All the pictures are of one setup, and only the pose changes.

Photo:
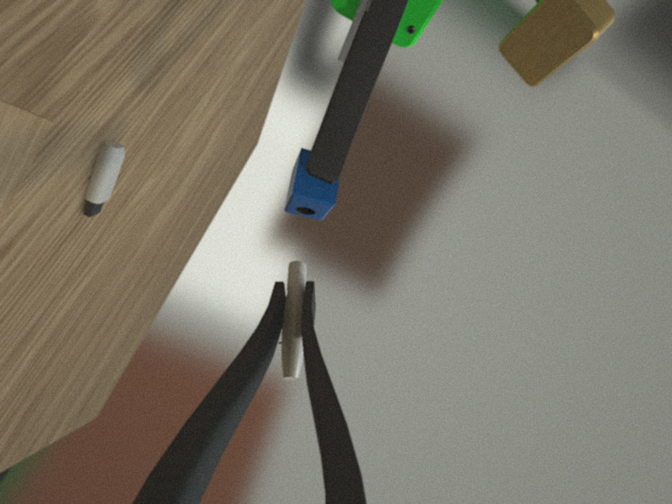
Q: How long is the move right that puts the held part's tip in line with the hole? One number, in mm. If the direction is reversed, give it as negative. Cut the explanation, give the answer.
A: -1
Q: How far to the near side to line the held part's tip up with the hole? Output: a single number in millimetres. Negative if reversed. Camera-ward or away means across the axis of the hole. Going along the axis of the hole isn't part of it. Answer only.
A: 5
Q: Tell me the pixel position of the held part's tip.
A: [297, 264]
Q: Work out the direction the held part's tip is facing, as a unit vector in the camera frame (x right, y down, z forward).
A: [0.00, -0.87, 0.49]

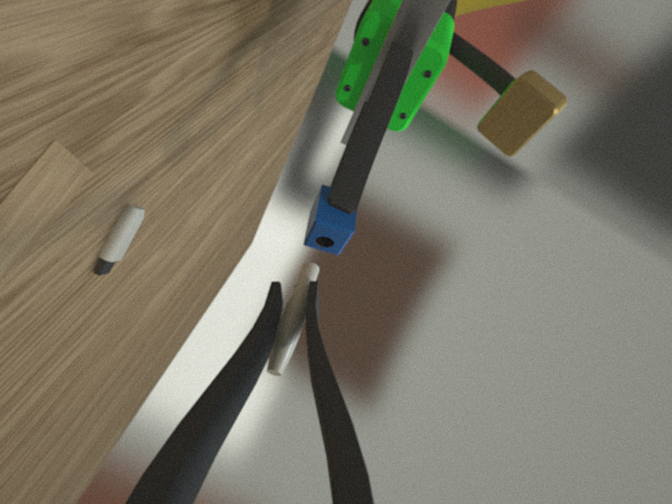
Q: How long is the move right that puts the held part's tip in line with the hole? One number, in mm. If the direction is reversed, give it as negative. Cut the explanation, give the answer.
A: 4
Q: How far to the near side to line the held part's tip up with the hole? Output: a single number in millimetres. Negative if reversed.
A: -1
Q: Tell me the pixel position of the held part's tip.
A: [311, 266]
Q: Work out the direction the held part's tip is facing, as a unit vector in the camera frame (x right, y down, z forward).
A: [0.24, -0.79, 0.56]

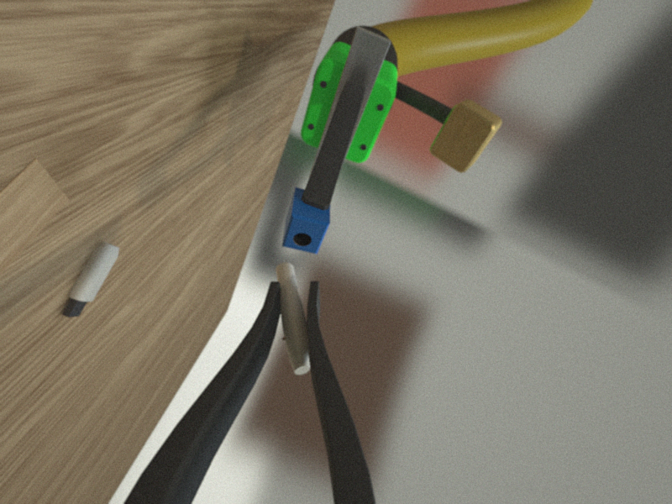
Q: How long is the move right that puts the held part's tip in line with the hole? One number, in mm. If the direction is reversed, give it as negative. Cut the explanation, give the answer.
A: 7
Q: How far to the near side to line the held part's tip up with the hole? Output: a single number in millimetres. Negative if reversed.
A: -1
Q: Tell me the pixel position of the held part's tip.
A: [284, 267]
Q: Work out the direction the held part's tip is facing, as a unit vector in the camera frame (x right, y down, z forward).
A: [-0.23, -0.74, 0.63]
